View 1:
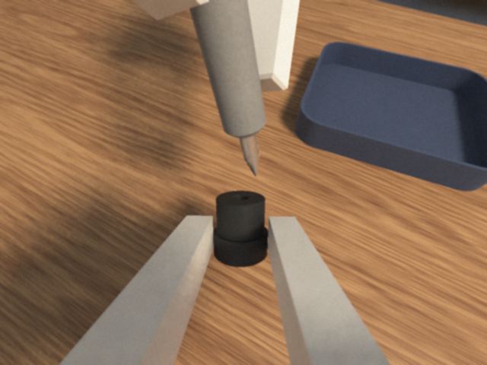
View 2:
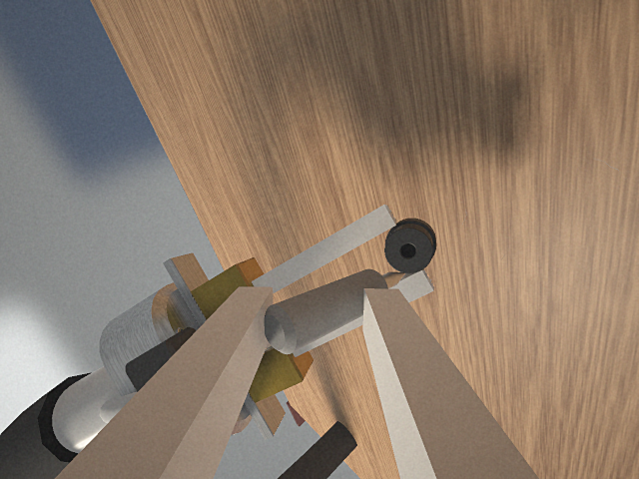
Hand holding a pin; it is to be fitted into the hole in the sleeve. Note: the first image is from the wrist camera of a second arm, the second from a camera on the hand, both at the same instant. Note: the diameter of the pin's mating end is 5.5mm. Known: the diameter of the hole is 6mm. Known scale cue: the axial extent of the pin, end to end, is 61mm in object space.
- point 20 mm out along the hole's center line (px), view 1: [240, 145]
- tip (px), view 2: [404, 273]

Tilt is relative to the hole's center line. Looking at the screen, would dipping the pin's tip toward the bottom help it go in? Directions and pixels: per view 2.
Yes

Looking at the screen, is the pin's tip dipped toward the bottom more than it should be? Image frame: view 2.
No
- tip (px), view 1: [255, 175]
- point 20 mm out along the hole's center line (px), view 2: [404, 262]
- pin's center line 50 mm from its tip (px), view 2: [307, 317]
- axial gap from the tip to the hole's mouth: 9.6 mm
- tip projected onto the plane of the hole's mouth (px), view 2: [405, 267]
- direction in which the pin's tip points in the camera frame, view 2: [0.72, -0.19, 0.67]
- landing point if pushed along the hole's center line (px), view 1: [255, 200]
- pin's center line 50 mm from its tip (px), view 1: [219, 7]
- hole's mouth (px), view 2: [408, 251]

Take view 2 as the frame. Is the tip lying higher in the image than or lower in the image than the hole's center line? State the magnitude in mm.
lower, 6.9 mm

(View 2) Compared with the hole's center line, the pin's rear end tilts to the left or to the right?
left

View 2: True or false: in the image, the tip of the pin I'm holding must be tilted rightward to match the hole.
False
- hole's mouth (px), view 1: [240, 197]
